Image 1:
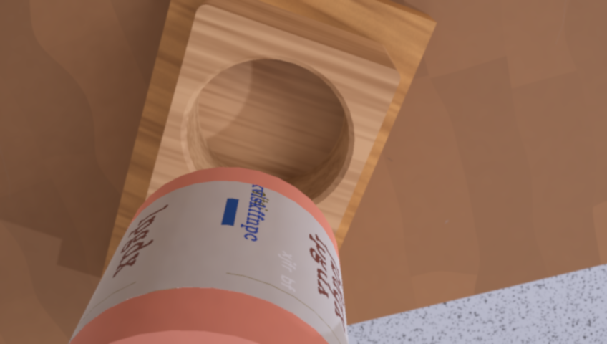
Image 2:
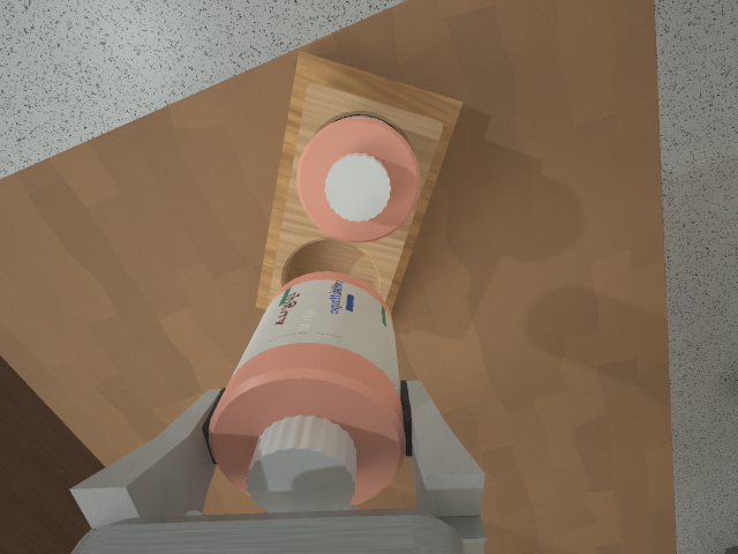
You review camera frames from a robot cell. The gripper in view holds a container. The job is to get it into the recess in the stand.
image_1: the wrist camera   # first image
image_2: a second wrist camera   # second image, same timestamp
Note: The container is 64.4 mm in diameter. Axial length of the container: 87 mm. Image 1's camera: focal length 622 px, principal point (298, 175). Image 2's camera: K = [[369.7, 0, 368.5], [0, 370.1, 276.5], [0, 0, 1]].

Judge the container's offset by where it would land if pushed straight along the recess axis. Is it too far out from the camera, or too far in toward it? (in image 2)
Too far in toward the camera, 12.3 mm.
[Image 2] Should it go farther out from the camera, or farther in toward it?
Farther out from the camera, 12.3 mm.
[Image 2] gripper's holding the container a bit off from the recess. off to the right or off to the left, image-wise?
to the right
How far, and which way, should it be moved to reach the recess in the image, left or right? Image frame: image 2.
4.1 mm left
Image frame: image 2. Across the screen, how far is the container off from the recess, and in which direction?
4.1 mm to the right
